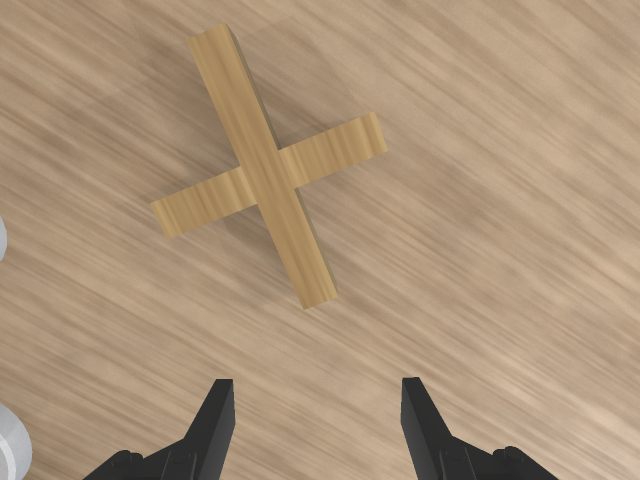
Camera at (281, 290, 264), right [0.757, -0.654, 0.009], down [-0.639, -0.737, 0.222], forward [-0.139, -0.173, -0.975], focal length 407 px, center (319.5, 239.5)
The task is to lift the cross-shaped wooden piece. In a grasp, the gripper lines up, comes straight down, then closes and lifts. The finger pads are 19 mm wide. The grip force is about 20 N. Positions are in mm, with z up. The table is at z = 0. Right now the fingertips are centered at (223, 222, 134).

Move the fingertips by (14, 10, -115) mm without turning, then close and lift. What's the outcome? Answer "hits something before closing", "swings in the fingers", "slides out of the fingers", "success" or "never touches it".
success

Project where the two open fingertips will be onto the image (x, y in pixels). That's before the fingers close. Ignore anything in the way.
(276, 266) and (372, 265)

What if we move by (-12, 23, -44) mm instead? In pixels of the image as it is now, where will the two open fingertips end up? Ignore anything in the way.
(200, 325) and (331, 324)

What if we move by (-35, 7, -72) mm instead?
(205, 349) and (316, 349)

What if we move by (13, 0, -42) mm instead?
(273, 329) and (405, 327)

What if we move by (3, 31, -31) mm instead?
(203, 303) and (347, 302)

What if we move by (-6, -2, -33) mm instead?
(241, 368) and (377, 367)

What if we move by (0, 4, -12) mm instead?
(232, 375) and (388, 374)

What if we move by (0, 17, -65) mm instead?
(236, 302) and (355, 301)

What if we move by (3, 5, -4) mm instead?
(233, 380) and (397, 378)
